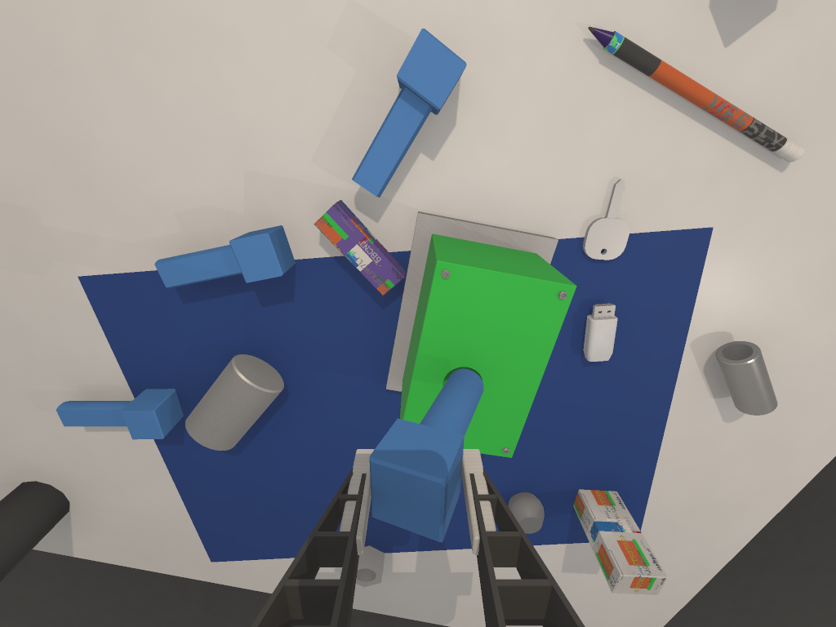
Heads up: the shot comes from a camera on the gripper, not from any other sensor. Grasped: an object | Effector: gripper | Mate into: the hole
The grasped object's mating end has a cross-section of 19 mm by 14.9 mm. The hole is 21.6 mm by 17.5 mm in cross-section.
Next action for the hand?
Swing the object's rear end 20° right and 8° to the far side, pivoting on its leading end. Turn it 11° clockwise, as seen from its rear end. Move the object 1.5 mm left and 3.7 mm to the far side. Then slide it straight in.
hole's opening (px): [462, 384]
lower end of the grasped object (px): [465, 385]
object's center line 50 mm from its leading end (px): [434, 445]
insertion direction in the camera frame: [0.00, -0.39, 0.92]
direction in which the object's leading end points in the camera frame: [0.37, -0.31, 0.88]
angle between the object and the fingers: 22°
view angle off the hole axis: 35°
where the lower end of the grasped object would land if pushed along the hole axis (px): [464, 377]
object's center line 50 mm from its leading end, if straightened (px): [481, 458]
